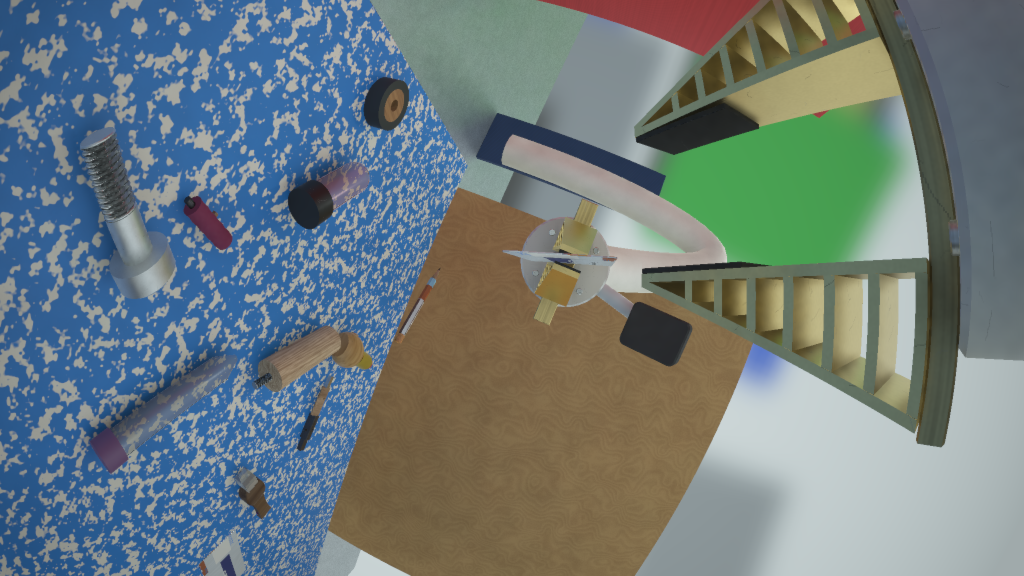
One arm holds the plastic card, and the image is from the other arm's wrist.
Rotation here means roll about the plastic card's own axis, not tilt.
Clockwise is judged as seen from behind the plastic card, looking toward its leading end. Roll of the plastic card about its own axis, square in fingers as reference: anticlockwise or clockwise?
clockwise

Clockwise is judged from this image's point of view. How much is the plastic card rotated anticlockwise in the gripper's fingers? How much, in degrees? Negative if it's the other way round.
19

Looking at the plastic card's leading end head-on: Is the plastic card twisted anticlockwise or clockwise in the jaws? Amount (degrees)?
19° anticlockwise

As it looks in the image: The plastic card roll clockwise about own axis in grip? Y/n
no
